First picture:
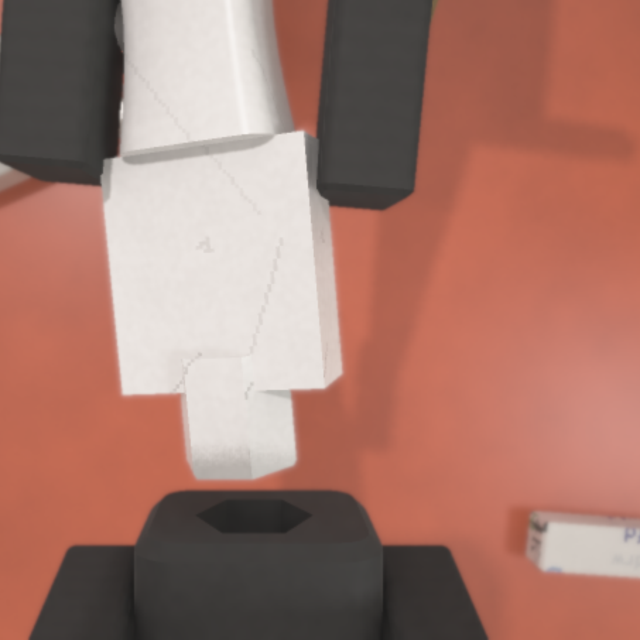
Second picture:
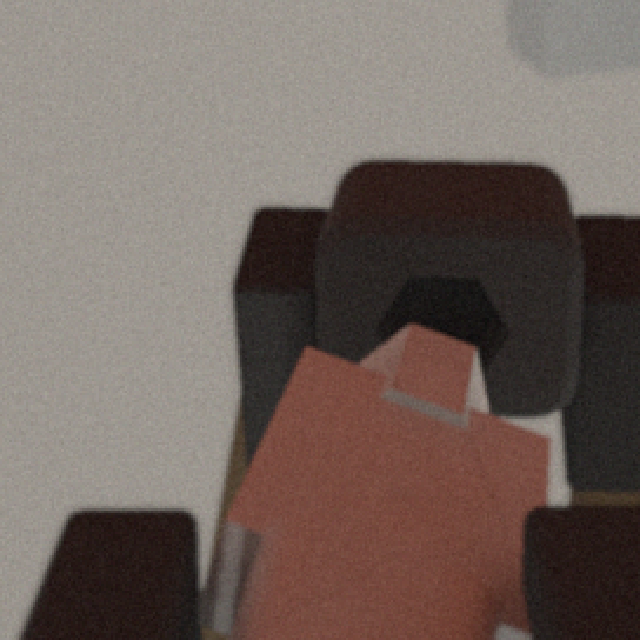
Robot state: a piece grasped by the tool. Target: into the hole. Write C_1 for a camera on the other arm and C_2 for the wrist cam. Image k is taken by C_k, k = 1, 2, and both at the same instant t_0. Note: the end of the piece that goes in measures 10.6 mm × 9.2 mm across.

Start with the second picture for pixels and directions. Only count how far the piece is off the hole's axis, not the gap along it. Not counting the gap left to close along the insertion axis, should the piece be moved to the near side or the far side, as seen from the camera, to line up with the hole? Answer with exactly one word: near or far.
near
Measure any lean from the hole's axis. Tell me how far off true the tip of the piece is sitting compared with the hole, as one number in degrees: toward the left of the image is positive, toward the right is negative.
-5°
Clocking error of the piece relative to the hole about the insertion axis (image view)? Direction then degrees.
CW 18 deg
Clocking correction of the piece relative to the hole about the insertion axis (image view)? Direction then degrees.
CCW 18 deg
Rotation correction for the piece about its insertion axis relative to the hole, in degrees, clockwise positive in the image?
-18
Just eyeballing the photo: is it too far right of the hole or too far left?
It's too far left.
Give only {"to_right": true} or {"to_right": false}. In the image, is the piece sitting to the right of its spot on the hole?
{"to_right": false}
